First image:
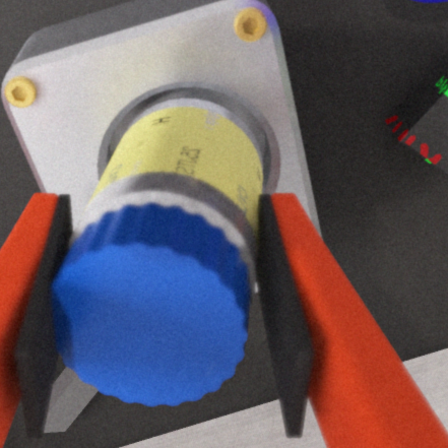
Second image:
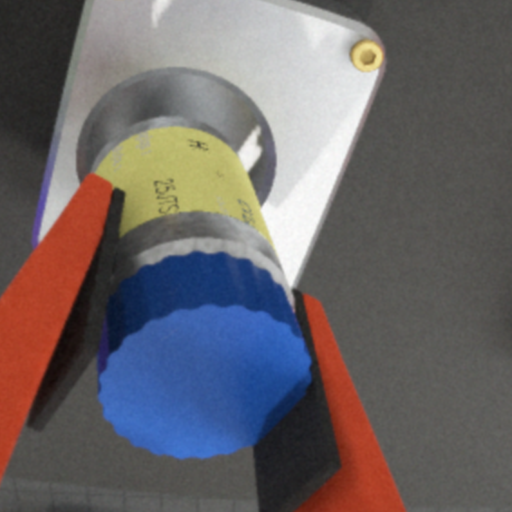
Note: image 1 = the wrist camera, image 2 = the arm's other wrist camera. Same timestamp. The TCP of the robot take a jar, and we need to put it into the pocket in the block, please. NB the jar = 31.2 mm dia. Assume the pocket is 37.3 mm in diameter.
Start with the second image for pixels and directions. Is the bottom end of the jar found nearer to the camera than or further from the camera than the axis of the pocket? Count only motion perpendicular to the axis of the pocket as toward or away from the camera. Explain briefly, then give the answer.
The second image: leading end at [166, 183], pocket at [176, 164]
The first image: leading end at [190, 164], pocket at [188, 170]
Let g be the gap along the axis, d the offset away from the second image's camera, and s the offset to the right in the second image
s ≈ -1.7 mm
In the second image it looks 3.9 mm out along the axis: 0.38 g + 0.92 d + 0.01 s = 3.9
In the first image it looks -1.2 mm out along the axis: 0.44 g - 0.82 d + 0.38 s = -1.2
Solving: g = 3.8 mm, d = 2.7 mm
Answer: Further
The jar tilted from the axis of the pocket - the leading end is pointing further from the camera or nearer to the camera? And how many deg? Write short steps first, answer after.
If it were straight, the jar would be seen about 24° from end-on
It's seen about 29° from end-on
Its tail end leans 29 - 24 = 5° further from the camera, so its leading end points nearer to the camera
Answer: Nearer, 5°
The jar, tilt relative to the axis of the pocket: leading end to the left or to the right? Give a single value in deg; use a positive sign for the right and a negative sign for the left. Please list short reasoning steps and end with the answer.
Leading end at [166, 183]
50 mm back along its center line: [199, 351]
If it were straight, that would be at [157, 328]
The difference has a component of 42.9 px to the right
At about 6.99 px/mm, that's 42.9 / 6.99 = 6.1 mm
Its tail end leans asin(6.1 / 50) = 7° that way, so its leading end points to the left
Answer: -7
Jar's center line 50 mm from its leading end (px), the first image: [153, 299]
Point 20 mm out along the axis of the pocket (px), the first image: [191, 214]
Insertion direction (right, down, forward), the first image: [0.00, -0.53, 0.85]
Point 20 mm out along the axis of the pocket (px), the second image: [174, 207]
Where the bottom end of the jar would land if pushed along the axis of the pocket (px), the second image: [167, 176]
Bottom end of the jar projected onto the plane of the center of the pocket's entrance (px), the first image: [189, 157]
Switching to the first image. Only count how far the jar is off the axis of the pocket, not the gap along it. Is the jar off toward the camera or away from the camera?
toward the camera
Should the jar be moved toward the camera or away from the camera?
away from the camera
